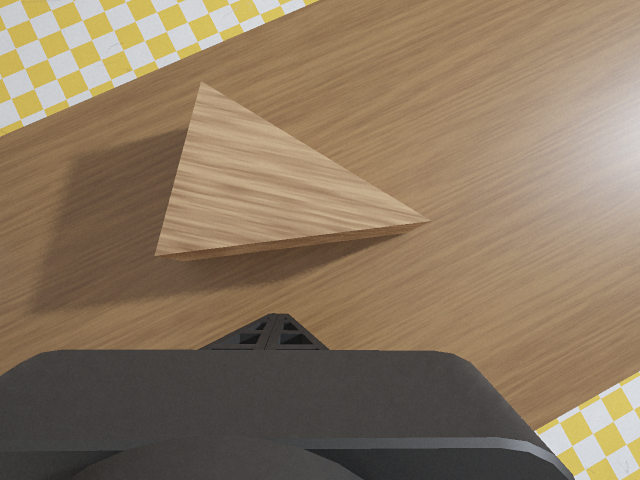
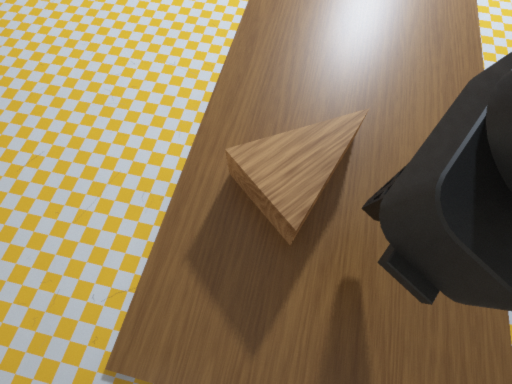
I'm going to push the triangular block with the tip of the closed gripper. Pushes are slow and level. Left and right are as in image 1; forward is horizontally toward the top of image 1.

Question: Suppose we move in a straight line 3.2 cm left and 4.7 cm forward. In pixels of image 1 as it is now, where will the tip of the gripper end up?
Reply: (200, 208)

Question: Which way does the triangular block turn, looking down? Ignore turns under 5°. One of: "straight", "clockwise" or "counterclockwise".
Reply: clockwise
